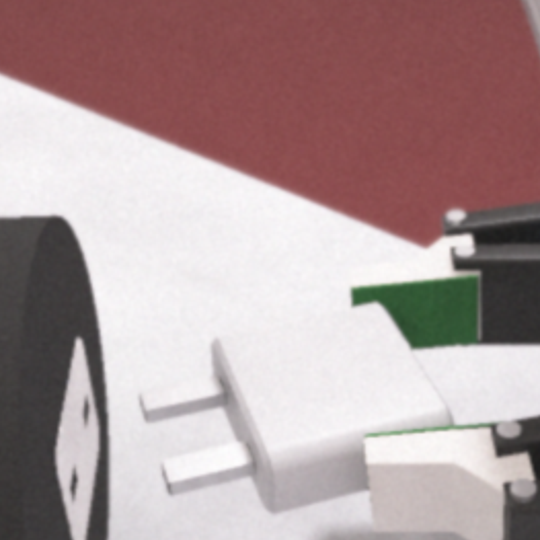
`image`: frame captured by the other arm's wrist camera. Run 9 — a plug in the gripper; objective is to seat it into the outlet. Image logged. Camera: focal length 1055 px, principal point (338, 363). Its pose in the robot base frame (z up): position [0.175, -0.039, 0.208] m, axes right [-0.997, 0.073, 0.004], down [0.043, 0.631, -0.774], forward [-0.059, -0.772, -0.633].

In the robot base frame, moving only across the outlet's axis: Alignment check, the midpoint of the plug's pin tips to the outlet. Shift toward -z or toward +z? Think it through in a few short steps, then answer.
Move toward the bottom of the picture ≈ 0.1 mm, along [0.00, 0.68, -0.73]
Move away from the viewer ≈ 2.8 mm, along [0.00, -0.73, -0.68]
z: 0.1 × -0.73 + 2.8 × -0.68 = -2.0 mm
=> -z
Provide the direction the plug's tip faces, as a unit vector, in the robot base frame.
[0.96, 0.27, 0.01]
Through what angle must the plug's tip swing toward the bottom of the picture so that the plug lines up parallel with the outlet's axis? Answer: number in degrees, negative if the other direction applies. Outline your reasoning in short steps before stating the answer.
Tip at (152, 442)
50 mm back along its center line: (377, 390)
If it were straight, that would be at (392, 430)
The difference has a component of 42.2 px toward the top of the picture
At about 4.65 px/mm, that's 42.2 / 4.65 = 9.1 mm
Its tail end leans asin(9.1 / 50) = 10° that way, so its tip points toward the bottom of the picture
=> -10
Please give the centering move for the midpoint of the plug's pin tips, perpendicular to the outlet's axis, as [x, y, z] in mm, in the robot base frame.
[0.0, -2.0, -2.0]
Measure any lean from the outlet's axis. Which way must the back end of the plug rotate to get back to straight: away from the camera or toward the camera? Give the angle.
Toward the camera, 12°
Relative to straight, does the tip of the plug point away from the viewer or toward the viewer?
toward
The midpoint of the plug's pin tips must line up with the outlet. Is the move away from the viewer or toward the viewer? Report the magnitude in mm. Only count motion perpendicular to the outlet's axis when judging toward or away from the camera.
Hard to tell from this view: probably between 2.0 mm toward and 8.0 mm away. I'd look again from closer, or from another side.
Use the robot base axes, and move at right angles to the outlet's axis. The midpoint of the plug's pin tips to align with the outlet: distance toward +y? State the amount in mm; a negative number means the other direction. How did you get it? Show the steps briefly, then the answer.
Move toward the bottom of the picture ≈ 0.1 mm, along [0.00, 0.68, -0.73]
Move away from the viewer ≈ 2.8 mm, along [0.00, -0.73, -0.68]
y: 0.1 × 0.68 + 2.8 × -0.73 = -2.0 mm
=> -2.0
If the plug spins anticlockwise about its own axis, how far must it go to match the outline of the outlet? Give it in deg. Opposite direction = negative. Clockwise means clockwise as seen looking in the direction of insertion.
-1
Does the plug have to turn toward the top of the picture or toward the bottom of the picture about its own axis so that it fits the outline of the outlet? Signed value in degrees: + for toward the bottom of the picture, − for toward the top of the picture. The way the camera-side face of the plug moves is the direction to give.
-1
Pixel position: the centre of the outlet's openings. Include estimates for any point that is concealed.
(80, 446)
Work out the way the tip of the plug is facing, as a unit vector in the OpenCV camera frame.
[-0.94, 0.21, -0.27]
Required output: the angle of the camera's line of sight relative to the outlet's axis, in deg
79°
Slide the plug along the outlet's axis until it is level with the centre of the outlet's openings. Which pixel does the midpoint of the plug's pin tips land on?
(77, 445)
